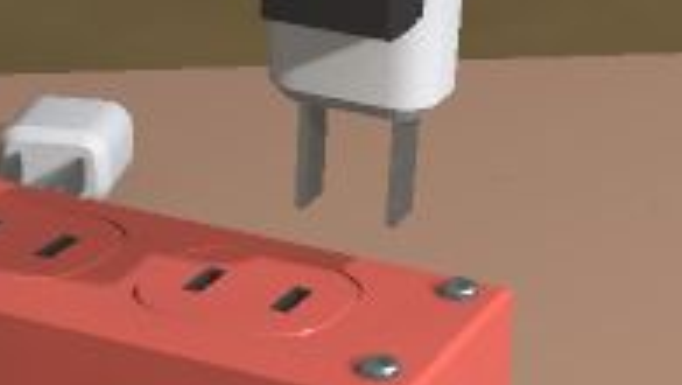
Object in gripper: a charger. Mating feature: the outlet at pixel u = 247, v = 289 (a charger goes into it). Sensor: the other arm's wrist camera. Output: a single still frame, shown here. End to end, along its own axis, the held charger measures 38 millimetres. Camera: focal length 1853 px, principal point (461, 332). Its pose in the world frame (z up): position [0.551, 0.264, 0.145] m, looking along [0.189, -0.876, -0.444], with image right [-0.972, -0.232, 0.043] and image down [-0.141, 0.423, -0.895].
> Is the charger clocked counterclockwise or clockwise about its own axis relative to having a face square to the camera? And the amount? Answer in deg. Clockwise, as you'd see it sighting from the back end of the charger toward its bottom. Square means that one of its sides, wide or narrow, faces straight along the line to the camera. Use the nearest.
clockwise, 20°
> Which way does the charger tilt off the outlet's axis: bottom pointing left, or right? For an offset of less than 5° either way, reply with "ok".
ok
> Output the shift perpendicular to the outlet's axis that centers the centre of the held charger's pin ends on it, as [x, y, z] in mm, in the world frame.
[10.5, 12.0, 0.0]
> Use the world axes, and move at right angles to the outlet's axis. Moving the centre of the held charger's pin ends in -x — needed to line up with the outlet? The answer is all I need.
no
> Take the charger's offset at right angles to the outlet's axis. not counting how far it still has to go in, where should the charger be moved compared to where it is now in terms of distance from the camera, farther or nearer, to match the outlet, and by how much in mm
nearer, 8.2 mm
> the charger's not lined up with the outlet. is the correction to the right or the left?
to the left
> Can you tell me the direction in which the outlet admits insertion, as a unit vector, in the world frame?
[0.00, 0.00, -1.00]
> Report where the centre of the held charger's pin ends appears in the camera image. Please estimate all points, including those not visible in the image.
(353, 210)
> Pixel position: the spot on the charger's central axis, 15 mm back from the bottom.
(360, 102)
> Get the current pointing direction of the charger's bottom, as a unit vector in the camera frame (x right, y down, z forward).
[-0.08, 0.89, 0.44]
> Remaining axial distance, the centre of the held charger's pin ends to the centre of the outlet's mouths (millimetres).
7.8 mm
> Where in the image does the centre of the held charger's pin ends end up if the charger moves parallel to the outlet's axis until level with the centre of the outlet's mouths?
(352, 264)
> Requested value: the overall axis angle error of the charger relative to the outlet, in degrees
2°
